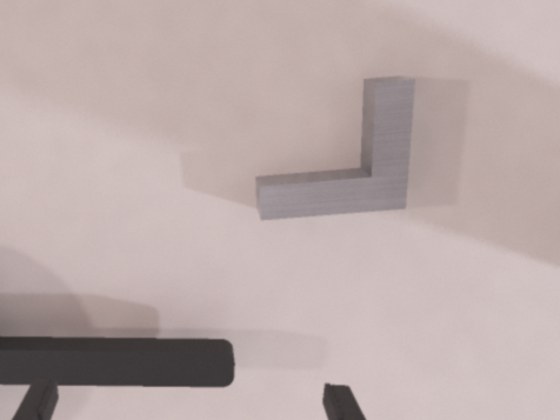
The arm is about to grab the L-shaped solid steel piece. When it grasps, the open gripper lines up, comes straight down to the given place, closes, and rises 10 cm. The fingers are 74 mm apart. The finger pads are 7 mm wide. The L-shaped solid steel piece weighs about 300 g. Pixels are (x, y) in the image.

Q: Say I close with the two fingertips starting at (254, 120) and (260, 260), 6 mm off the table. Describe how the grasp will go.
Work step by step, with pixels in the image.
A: Way in: clear.
The fingers overlap it by 14 mm from their tips.
Width at the pads: 16 mm
Once gripped, the pads press on it head-on.
Weight: about 300 g
Center of mass: (349, 168), 46 mm horizontally from the middle of where it's gripped
The pads can hold that.
Answer: It's held firmly, and lifts cleanly.
